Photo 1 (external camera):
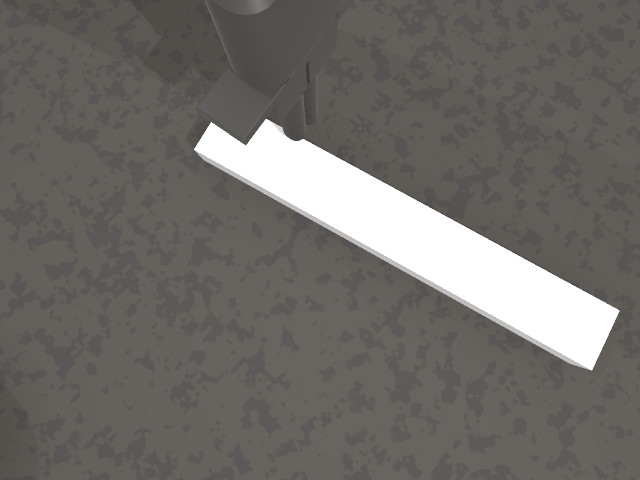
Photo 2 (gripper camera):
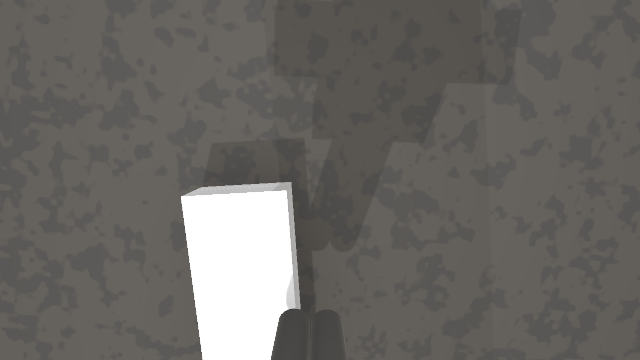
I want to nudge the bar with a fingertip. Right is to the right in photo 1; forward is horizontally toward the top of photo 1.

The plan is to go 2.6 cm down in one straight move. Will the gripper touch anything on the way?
Yes
